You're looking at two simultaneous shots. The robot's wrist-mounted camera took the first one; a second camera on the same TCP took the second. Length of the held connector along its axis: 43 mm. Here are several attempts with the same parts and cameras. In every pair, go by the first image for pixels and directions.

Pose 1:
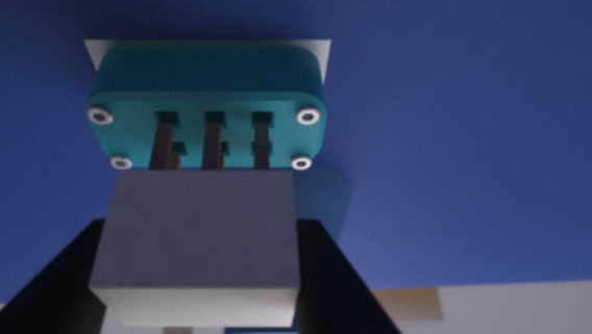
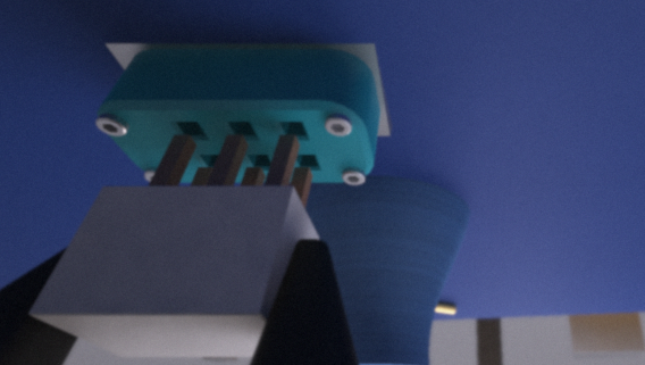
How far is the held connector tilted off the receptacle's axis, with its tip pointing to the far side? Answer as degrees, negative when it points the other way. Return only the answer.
0

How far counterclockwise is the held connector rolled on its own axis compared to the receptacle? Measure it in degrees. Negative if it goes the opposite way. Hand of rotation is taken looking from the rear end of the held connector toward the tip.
0

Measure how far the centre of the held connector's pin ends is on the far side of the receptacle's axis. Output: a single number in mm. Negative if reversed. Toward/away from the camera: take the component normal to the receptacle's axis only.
0

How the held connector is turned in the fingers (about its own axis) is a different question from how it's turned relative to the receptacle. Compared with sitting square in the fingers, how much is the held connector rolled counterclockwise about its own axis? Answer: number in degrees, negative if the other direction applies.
0
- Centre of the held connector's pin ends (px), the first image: [215, 143]
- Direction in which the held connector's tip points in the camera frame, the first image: [0.00, -0.79, 0.61]

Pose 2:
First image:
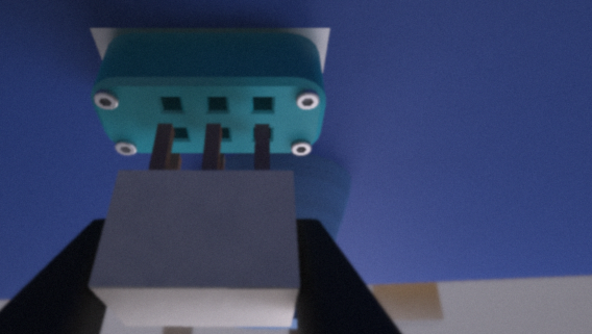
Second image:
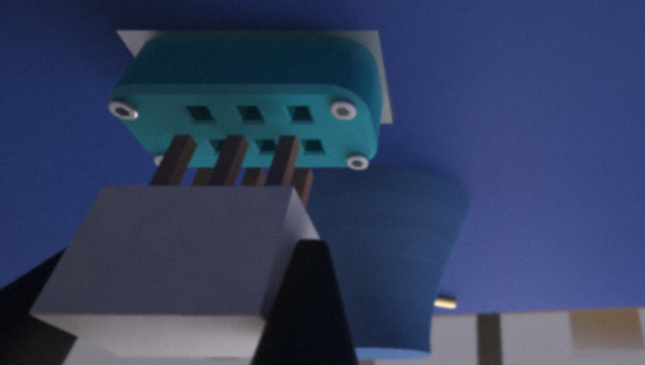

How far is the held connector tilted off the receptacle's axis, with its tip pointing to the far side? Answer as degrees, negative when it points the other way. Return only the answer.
0

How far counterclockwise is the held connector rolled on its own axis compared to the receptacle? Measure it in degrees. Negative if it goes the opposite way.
0

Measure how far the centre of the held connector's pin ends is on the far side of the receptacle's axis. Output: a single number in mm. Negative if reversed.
0

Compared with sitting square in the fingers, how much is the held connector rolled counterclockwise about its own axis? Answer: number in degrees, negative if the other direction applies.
0
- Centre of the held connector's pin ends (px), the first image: [216, 143]
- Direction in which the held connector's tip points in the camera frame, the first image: [0.00, -0.79, 0.61]

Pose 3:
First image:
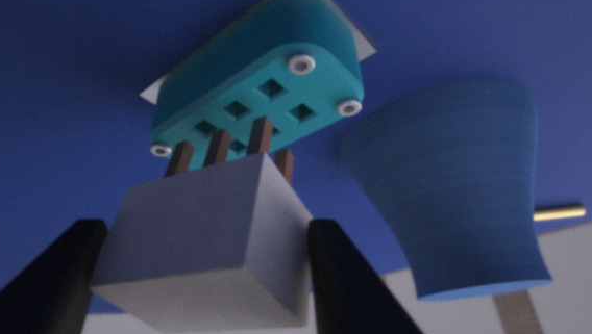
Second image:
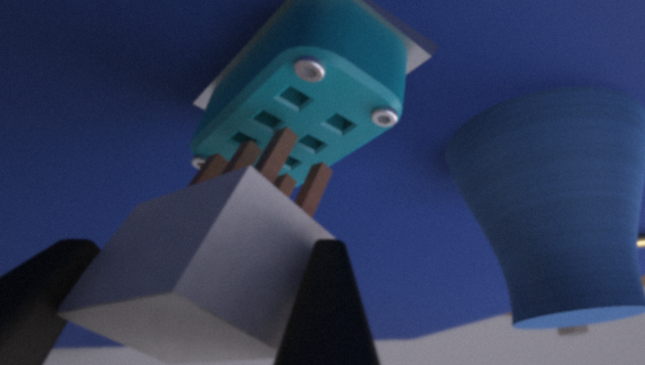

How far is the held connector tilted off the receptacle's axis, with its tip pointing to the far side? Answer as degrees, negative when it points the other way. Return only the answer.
+8

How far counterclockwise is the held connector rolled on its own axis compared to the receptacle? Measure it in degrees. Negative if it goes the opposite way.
-13

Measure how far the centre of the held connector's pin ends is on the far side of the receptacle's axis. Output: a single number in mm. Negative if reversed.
+4

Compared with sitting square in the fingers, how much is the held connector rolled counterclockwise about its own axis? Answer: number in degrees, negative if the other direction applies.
+29
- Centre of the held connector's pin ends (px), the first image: [234, 149]
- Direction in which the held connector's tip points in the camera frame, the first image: [0.14, -0.73, 0.67]

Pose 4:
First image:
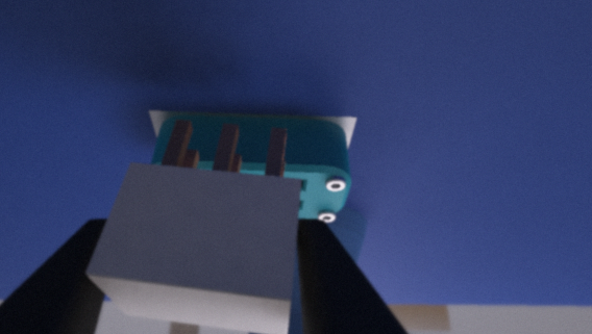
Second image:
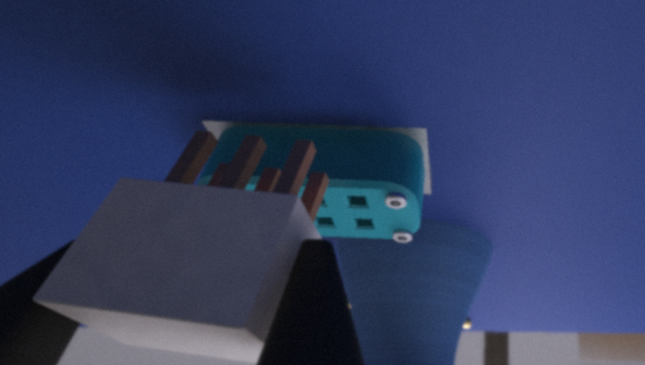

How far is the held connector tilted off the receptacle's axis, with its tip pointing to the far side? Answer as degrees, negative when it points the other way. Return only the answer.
-1

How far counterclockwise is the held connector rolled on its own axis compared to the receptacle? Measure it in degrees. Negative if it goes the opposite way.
+2

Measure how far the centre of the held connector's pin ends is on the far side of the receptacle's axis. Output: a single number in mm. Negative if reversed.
-26

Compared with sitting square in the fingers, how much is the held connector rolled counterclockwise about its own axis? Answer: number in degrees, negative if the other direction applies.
+2
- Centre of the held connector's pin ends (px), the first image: [233, 143]
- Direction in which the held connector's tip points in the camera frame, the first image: [0.14, -0.79, 0.60]

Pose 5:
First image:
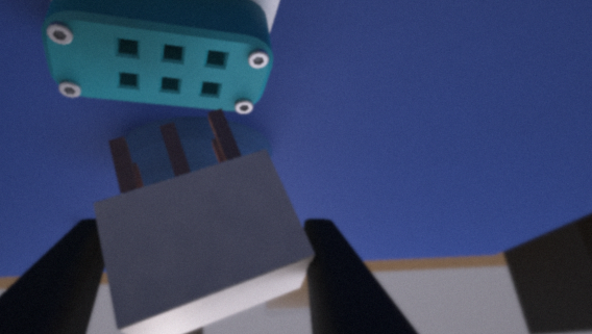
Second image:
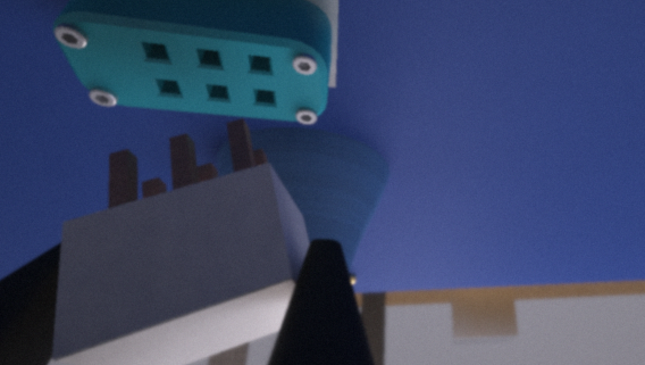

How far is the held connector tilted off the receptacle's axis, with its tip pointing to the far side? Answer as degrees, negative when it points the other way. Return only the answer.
-1

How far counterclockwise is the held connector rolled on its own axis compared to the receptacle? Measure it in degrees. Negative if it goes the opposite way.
+13

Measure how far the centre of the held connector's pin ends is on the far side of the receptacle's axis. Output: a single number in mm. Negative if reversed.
+2

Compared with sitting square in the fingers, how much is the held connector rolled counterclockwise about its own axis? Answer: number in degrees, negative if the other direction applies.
-1
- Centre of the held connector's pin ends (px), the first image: [171, 141]
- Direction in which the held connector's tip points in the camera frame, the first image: [-0.36, -0.80, 0.48]

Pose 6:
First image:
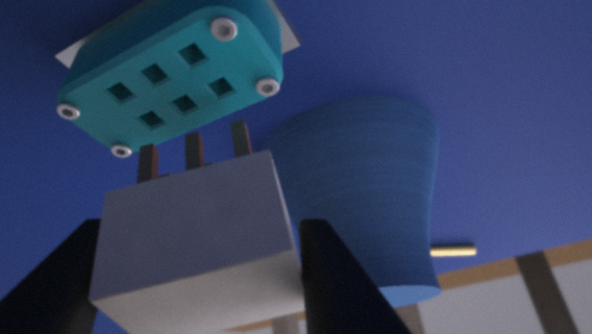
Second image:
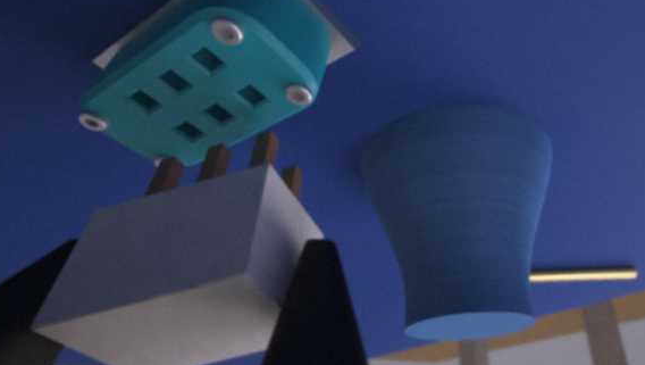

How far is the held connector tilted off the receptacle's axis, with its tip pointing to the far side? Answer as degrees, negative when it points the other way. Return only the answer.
+8

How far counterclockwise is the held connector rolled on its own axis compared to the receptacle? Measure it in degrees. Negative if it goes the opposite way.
-19

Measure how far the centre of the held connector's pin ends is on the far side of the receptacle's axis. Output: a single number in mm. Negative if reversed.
+10

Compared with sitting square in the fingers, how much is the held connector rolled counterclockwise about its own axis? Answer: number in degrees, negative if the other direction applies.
+13
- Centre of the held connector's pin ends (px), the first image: [201, 153]
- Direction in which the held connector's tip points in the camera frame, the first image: [-0.14, -0.70, 0.70]
